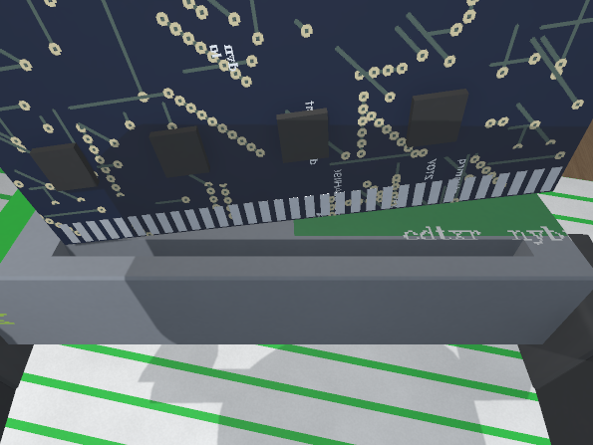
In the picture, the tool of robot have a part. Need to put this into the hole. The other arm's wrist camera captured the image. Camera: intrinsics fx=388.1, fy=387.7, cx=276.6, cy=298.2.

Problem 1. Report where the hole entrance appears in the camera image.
(292, 247)
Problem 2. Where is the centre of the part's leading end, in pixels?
(293, 217)
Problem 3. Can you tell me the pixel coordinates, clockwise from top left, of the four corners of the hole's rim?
(60, 239), (523, 239), (534, 256), (51, 256)
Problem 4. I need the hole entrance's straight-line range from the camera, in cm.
5.7 cm
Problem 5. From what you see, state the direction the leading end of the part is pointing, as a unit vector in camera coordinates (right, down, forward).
[0.14, 0.58, 0.80]
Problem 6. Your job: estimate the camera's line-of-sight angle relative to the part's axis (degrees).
48°
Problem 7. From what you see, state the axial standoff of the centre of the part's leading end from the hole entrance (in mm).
4.7 mm
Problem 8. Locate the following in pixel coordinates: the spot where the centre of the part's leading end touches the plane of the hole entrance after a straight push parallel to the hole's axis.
(292, 242)
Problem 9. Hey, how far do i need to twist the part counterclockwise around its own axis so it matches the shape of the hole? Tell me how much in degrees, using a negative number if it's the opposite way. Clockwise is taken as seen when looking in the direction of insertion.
0
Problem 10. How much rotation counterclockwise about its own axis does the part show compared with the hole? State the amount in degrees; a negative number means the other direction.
0
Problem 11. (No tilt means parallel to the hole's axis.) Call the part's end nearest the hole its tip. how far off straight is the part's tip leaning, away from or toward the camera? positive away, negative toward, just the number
+5°
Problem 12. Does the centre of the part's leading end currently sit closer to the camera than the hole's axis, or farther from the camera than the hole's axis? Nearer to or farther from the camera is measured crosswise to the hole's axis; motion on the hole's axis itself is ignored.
Farther
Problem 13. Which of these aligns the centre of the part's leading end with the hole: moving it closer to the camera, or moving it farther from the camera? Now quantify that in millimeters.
Closer, 1.0 mm
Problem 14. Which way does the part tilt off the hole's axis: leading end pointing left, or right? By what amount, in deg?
Right, 8°
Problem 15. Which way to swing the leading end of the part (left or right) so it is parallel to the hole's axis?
Left
